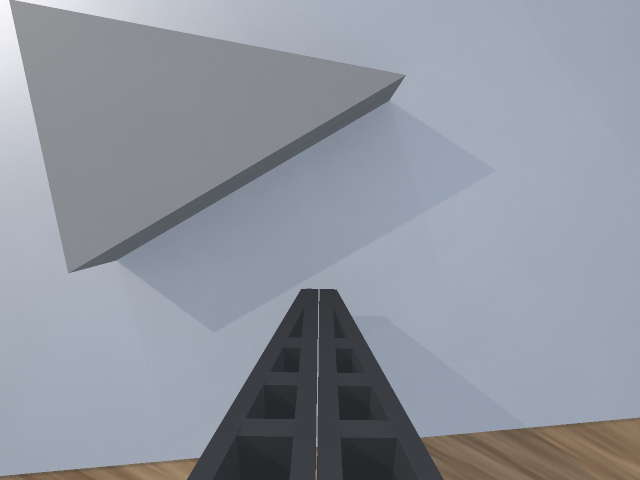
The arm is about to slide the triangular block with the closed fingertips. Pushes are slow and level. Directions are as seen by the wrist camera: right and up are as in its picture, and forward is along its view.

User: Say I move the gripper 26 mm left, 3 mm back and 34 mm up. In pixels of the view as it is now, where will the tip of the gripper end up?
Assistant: (191, 142)

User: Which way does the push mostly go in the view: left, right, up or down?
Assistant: up

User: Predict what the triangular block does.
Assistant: It slides along with almost no turn.

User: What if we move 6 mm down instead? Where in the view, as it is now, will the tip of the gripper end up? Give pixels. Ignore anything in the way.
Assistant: (318, 335)
